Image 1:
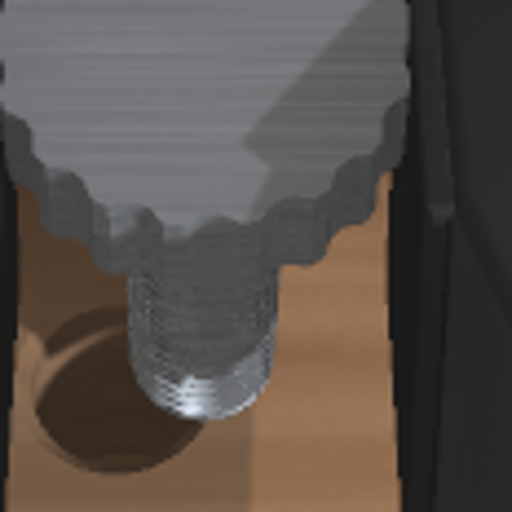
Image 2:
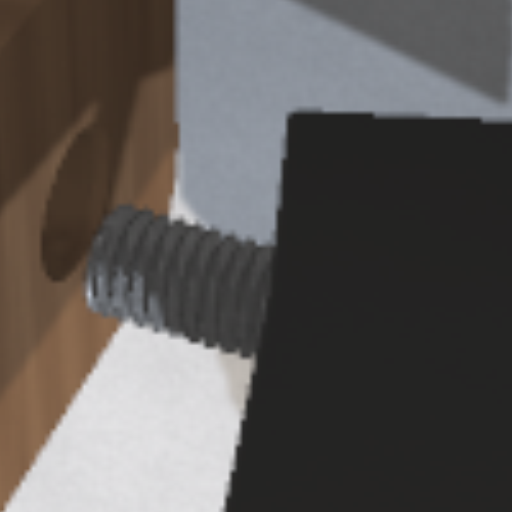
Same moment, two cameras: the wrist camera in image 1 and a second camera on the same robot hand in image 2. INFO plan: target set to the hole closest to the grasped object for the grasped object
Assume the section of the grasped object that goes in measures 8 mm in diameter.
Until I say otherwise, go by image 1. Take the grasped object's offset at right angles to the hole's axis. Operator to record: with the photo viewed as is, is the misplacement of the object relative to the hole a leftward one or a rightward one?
Rightward
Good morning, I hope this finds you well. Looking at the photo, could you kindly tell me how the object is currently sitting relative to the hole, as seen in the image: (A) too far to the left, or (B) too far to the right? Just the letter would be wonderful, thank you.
B
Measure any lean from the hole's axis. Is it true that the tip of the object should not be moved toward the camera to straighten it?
No
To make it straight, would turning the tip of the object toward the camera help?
Yes
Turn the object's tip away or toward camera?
toward
